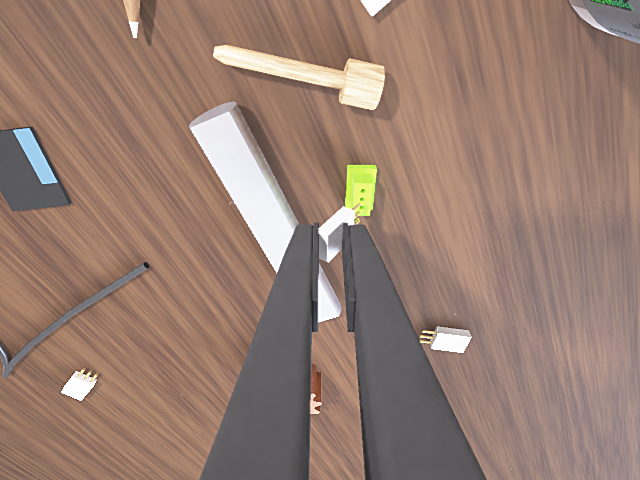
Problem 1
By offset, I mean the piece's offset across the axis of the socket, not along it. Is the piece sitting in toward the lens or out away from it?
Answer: out
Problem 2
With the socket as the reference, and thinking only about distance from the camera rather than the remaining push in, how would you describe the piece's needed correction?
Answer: Closer to the camera
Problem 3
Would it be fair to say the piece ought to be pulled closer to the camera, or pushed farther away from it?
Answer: pulled
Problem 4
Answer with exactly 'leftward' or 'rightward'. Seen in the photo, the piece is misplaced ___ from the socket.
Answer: leftward
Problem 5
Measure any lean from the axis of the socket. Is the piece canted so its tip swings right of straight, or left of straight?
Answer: Right
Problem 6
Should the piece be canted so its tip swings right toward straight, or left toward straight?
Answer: Left
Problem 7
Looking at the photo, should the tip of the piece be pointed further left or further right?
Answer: It should be pointed further left.
